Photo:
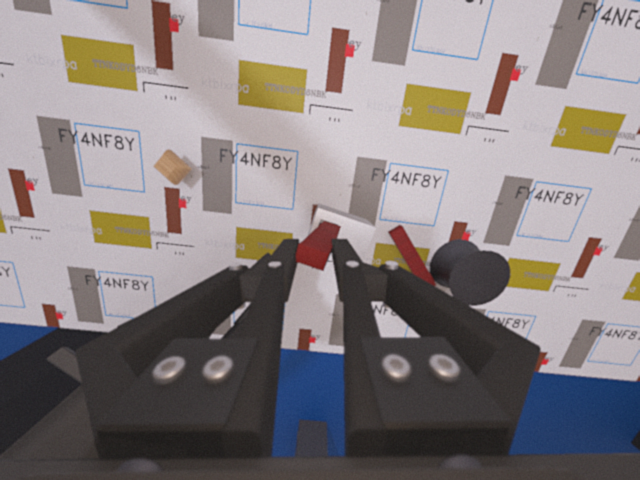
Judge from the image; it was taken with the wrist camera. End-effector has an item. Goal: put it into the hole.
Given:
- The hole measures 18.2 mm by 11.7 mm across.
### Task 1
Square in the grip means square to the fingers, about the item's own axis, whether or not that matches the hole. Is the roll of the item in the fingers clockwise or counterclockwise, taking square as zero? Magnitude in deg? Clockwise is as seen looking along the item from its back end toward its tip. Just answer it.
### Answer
clockwise, 16.6°
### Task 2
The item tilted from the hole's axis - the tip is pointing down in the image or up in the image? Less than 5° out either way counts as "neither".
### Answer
neither
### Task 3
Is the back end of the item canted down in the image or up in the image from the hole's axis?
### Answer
up
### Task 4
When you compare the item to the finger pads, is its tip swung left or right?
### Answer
right
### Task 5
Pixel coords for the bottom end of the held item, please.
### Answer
(331, 228)
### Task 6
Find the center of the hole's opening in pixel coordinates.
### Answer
(327, 227)
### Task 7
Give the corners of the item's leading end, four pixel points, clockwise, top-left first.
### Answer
(324, 220), (341, 226), (338, 236), (321, 230)
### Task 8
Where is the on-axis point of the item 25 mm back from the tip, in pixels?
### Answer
(327, 233)
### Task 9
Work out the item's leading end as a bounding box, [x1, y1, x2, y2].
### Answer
[321, 220, 341, 236]
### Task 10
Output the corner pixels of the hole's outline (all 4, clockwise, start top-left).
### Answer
(320, 218), (338, 224), (334, 235), (316, 230)
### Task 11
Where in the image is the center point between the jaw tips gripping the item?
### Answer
(315, 247)
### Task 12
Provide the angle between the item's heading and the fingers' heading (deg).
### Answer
10.1°
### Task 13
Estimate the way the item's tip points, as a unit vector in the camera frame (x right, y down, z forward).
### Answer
[0.16, -0.22, 0.96]
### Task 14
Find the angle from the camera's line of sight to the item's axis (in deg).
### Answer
11.8°
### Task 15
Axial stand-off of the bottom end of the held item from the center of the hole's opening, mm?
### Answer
Unclear from nearly end-on: roughly 1 to 22 mm. A side view would help.
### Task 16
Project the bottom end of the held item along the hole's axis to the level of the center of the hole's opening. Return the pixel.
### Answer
(330, 225)
